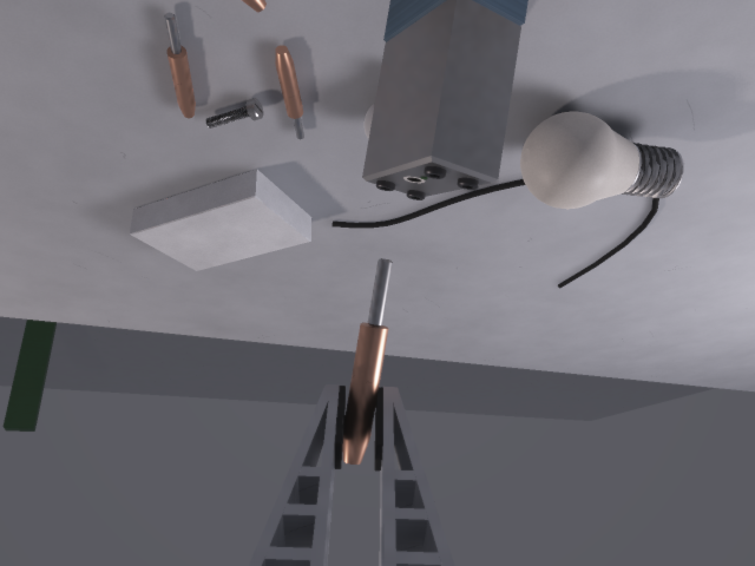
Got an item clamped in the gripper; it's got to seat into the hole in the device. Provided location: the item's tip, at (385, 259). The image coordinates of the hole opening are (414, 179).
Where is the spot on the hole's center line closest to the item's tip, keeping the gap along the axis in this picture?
(400, 264)

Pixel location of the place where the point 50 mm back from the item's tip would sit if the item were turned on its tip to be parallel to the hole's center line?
(354, 449)

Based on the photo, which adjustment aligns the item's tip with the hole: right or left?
Right

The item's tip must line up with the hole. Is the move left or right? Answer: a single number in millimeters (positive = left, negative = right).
-4

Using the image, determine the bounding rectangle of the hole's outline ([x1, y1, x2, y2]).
[406, 177, 421, 181]

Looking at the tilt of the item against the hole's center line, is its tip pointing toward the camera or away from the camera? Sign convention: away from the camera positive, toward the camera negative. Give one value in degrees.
-9

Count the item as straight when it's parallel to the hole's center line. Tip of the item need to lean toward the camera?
No

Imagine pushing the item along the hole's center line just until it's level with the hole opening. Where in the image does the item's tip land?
(400, 170)

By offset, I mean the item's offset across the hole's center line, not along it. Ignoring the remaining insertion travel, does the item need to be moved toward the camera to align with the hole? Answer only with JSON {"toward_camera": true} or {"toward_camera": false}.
{"toward_camera": false}

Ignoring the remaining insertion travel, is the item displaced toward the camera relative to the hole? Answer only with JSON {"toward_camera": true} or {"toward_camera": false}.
{"toward_camera": true}

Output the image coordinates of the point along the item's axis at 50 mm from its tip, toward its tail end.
(355, 441)
